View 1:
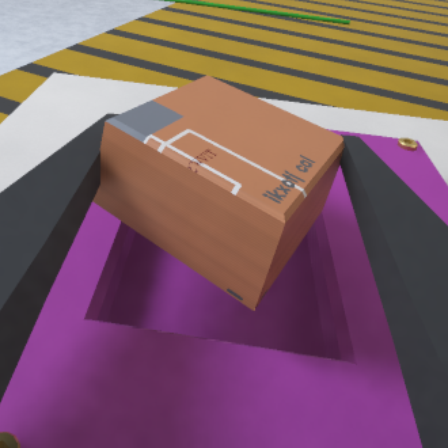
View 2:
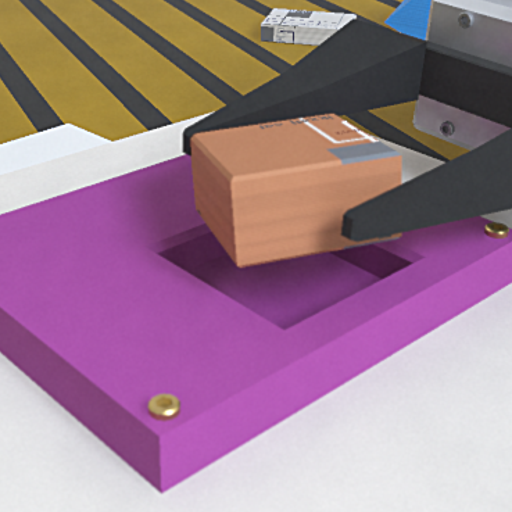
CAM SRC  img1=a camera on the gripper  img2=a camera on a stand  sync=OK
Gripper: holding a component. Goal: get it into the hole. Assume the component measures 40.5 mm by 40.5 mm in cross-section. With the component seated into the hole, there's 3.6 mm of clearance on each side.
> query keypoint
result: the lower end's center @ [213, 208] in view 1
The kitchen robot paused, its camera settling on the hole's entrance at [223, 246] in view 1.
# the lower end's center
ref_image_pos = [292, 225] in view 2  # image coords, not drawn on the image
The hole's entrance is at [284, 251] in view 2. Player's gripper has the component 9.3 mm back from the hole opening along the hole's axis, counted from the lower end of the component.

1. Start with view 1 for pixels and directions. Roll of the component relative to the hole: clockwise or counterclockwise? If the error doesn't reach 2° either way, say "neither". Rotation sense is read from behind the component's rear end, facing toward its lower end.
clockwise
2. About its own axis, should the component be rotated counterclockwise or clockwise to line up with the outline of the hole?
counterclockwise
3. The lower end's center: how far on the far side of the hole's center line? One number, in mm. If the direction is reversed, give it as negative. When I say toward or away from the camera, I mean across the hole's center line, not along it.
1.0
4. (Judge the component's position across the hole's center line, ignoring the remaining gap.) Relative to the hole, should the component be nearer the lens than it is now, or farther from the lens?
Nearer
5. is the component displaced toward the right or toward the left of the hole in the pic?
toward the left
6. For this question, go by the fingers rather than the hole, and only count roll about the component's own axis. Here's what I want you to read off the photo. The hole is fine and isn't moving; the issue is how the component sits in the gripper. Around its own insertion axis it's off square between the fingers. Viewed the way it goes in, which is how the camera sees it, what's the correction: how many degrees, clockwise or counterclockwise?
26 degrees counterclockwise
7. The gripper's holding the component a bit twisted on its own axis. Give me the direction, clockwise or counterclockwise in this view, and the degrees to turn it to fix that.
Counterclockwise, 26°
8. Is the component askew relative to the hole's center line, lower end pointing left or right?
left
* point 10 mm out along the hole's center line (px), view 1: [228, 211]
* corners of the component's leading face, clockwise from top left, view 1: [96, 204], [190, 144], [316, 212], [250, 308]
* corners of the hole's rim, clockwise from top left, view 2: [155, 247], [284, 196], [414, 256], [284, 323]
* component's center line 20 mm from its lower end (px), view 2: [288, 149]
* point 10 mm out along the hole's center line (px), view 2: [286, 217]
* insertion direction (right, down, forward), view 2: [-0.01, 0.88, 0.48]
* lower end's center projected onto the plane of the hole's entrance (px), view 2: [290, 257]
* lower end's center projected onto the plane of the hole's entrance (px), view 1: [209, 241]
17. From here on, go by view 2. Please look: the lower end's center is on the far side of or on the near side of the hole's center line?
near side
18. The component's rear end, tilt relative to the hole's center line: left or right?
left
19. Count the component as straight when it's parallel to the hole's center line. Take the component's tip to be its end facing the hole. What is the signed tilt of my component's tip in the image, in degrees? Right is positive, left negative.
5°
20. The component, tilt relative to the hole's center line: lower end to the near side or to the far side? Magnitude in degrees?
near side, 6°
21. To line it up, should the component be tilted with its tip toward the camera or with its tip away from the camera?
Tilt it 6° with its tip away from the camera.
